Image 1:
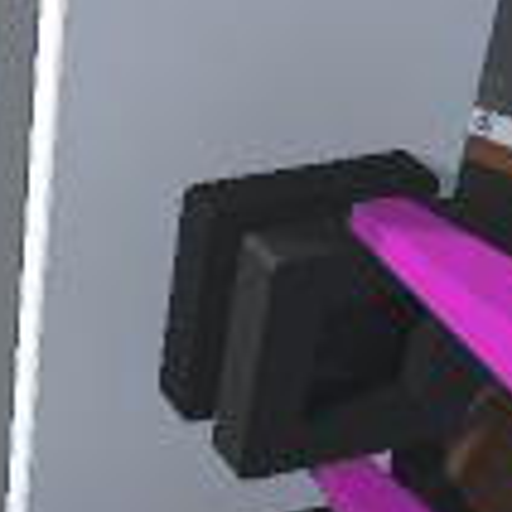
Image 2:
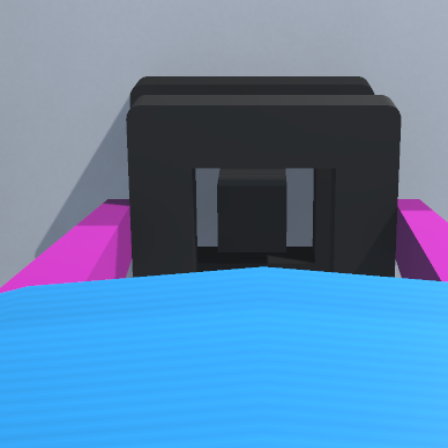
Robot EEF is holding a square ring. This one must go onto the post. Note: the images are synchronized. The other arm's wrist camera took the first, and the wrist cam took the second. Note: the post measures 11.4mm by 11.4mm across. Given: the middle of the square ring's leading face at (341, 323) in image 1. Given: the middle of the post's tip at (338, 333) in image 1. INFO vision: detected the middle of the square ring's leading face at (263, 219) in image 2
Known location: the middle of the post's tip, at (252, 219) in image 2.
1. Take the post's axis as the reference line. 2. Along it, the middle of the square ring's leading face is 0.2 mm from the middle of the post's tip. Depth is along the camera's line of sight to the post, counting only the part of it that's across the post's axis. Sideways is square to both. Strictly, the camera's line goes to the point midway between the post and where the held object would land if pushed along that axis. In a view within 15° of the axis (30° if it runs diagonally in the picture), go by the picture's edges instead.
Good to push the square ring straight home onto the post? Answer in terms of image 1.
Yes. It's lined up and straight, so push it straight on.
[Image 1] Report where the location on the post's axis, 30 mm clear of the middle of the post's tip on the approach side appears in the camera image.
(446, 440)
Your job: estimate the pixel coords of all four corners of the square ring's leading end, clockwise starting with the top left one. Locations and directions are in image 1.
(242, 232), (481, 190), (428, 404), (208, 449)
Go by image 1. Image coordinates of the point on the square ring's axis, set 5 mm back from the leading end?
(357, 340)
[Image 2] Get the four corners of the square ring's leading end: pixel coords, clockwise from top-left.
(133, 94), (393, 94), (384, 335), (142, 335)
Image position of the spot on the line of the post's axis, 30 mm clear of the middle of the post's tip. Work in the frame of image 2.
(249, 283)
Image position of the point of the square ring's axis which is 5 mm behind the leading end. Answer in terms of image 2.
(263, 228)
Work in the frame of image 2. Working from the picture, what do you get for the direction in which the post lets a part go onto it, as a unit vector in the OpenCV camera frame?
[0.00, -0.30, 0.95]
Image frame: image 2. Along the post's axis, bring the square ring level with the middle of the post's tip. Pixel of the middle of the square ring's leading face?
(263, 219)
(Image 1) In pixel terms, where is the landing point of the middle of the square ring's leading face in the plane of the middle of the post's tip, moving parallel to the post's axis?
(340, 323)
